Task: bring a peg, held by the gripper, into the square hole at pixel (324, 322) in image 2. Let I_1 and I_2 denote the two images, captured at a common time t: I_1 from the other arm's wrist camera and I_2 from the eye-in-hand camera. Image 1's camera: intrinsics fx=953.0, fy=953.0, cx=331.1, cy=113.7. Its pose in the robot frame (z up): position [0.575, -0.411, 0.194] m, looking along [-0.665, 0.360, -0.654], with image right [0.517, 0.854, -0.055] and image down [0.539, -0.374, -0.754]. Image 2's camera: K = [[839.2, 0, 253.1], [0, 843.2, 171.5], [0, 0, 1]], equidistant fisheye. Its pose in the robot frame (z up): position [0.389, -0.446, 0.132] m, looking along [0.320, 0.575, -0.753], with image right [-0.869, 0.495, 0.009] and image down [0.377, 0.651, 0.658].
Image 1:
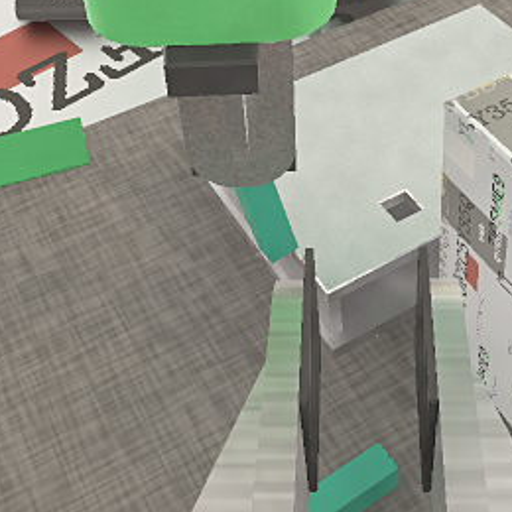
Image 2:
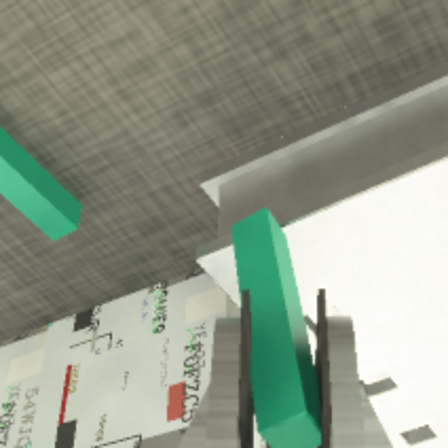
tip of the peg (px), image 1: [278, 248]
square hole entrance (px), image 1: [401, 205]
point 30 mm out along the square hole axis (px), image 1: [400, 111]
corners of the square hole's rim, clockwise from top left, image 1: [380, 202], [405, 190], [422, 208], [397, 221]
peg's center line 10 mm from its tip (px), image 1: [266, 217]
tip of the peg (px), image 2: [258, 229]
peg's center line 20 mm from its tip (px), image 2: [271, 301]
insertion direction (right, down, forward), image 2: [-0.01, -0.66, 0.75]
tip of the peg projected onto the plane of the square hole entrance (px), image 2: [258, 220]
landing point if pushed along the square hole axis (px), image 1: [279, 255]
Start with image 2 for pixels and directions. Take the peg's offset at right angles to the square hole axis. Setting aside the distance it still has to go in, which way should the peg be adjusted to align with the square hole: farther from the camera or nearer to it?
Farther
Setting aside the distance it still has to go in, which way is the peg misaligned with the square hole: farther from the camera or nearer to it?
Nearer
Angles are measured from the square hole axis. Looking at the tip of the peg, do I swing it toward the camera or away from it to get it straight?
Toward
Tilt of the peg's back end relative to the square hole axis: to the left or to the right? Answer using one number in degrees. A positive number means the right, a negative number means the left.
5.6
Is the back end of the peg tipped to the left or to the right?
right
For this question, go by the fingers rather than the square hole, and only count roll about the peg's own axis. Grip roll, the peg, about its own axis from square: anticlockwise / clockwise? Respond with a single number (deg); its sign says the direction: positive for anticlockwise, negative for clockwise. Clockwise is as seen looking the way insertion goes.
28.0
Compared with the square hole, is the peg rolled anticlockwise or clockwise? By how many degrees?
0.5° clockwise
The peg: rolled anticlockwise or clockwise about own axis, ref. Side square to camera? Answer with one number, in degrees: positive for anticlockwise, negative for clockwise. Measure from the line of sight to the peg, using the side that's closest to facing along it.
21.3
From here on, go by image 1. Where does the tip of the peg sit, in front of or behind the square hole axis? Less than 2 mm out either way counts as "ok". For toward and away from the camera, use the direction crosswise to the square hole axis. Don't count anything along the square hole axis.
in front
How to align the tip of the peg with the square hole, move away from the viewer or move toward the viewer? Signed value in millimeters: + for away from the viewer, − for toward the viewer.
13.1
